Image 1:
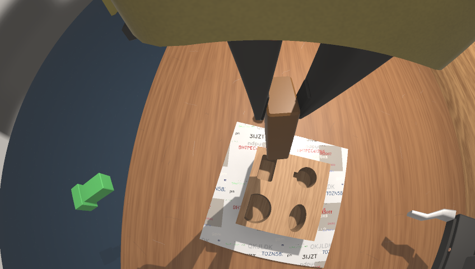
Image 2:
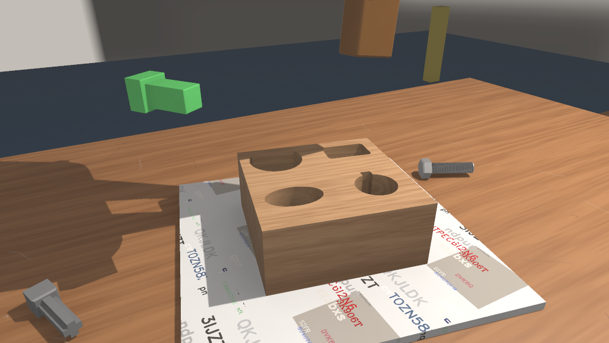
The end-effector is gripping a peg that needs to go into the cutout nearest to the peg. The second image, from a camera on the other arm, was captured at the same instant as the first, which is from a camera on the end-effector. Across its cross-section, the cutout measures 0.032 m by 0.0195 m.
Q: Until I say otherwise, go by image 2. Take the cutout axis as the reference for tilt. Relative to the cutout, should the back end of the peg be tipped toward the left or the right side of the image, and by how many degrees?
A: Toward the left side, 4 degrees
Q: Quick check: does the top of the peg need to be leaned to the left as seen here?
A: Yes.
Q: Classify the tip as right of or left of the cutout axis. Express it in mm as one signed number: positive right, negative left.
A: 9.4
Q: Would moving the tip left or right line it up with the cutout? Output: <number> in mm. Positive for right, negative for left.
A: -9.4
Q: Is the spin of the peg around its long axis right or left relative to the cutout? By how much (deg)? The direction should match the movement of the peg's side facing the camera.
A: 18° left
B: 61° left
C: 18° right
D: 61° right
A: C
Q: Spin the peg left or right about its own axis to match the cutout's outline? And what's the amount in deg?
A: 18° left
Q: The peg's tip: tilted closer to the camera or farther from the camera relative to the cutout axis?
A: Closer
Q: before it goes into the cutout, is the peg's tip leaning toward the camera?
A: yes
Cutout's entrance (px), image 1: (267, 167)
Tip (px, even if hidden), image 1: (276, 143)
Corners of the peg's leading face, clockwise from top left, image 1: (265, 130), (283, 129), (287, 157), (268, 159)
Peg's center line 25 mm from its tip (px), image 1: (277, 129)
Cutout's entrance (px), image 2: (346, 150)
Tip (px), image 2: (365, 56)
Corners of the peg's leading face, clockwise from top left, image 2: (339, 53), (372, 55), (390, 58), (356, 56)
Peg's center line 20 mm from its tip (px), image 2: (369, 23)
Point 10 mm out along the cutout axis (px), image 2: (346, 138)
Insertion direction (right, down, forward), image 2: [0.00, 0.89, 0.46]
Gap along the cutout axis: 67.3 mm
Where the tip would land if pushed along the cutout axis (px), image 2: (359, 150)
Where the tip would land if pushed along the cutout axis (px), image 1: (270, 160)
